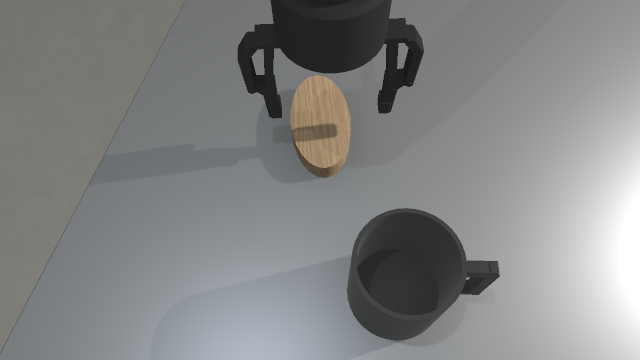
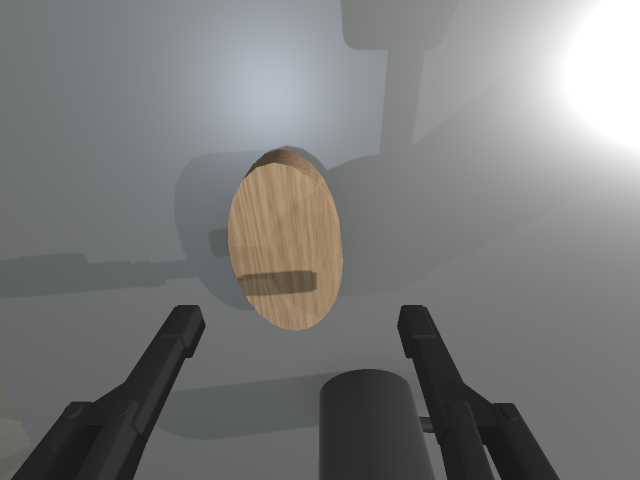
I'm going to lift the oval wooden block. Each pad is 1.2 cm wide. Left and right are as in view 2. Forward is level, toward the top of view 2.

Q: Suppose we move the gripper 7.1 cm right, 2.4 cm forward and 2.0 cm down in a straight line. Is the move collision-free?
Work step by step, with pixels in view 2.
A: Path of the gripper's tip: [300, 316] to [450, 249]
Height above the table: 5.2 cm to 3.2 cm
Nothing is in the way.
Answer: Yes.
